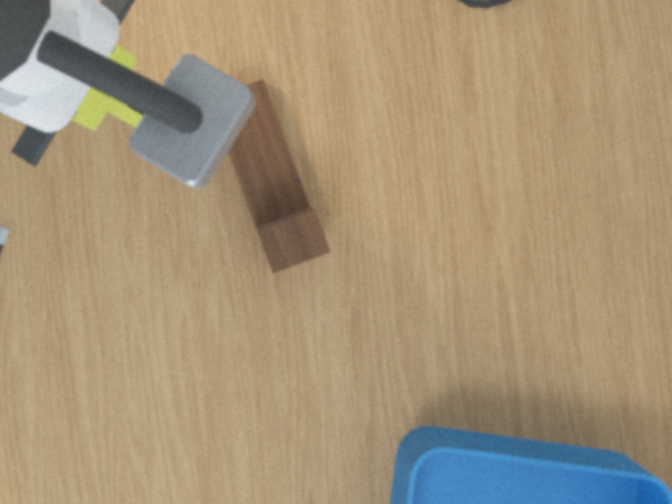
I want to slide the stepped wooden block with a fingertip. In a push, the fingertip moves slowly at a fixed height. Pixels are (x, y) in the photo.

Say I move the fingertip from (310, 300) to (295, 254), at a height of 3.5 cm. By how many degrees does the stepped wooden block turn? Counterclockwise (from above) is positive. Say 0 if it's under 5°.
0
